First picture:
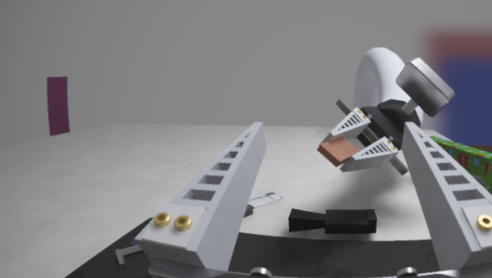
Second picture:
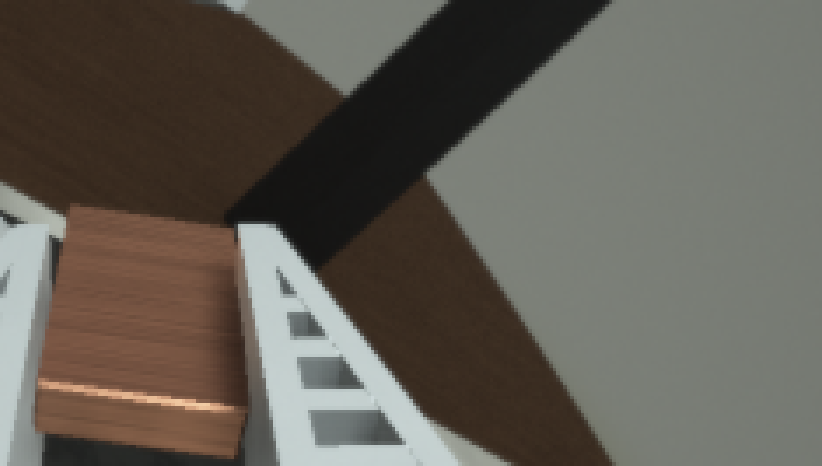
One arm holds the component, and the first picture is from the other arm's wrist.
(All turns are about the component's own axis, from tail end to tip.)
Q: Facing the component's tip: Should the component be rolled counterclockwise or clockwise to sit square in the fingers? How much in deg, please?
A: clockwise, 8.7 deg

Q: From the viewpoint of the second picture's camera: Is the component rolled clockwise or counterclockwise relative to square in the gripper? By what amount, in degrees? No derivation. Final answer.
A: clockwise, 8.7 deg

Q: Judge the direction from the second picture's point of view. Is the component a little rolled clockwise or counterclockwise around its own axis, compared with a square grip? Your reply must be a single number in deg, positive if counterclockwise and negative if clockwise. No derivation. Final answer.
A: -8.7
